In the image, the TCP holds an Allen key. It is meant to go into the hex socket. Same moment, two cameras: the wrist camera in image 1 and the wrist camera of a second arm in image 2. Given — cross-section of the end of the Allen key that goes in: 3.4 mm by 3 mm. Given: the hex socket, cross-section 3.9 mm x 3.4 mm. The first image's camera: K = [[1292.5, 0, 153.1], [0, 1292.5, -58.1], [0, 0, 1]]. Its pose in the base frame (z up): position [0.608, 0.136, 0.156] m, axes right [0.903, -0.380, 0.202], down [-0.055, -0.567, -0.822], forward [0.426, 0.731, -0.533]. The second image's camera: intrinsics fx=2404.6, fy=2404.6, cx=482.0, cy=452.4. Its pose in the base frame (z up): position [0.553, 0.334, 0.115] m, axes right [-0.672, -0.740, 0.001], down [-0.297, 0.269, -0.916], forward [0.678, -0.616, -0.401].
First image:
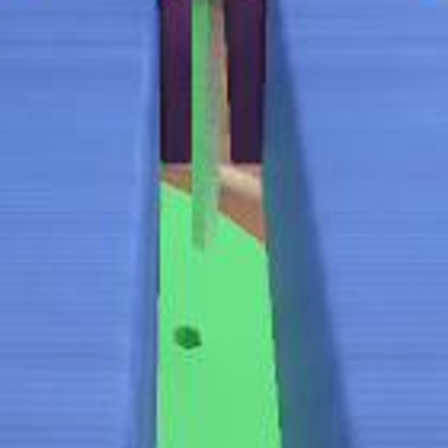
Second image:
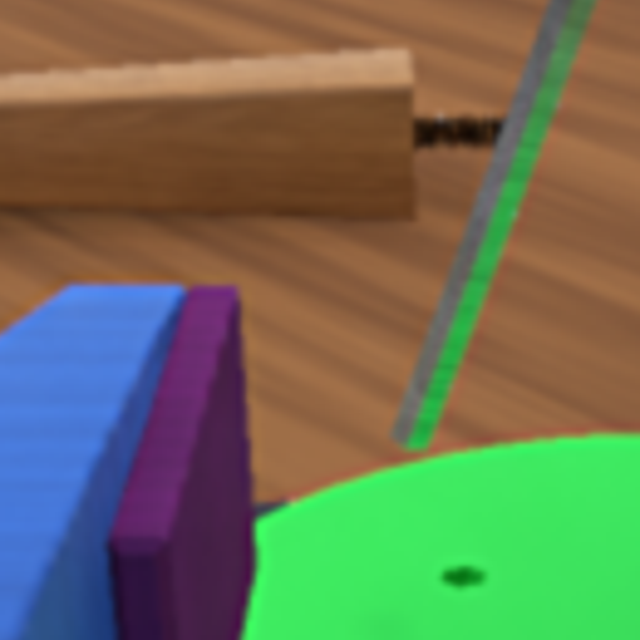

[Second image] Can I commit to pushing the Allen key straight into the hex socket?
Not yet. Tilt the Allen key's back end 18.3° left and 7.7° away from the camera, pivoting on its lower end. Shift the Allen key 4.0 mm right and 1.8 mm away from the camera. Then guide it straight in.
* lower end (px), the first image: (204, 241)
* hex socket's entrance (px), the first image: (187, 337)
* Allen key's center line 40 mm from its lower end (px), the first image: (206, 38)
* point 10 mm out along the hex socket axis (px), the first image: (205, 282)
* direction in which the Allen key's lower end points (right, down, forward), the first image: [0.02, 0.67, 0.74]
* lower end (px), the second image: (409, 440)
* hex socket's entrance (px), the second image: (463, 576)
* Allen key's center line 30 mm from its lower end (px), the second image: (542, 82)
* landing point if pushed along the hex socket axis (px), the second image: (411, 587)
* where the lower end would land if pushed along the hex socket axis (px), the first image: (182, 309)
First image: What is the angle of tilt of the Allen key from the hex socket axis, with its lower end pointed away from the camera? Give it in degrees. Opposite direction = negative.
18.1
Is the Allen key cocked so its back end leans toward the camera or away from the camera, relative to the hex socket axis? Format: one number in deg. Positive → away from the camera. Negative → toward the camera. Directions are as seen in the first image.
-18.1
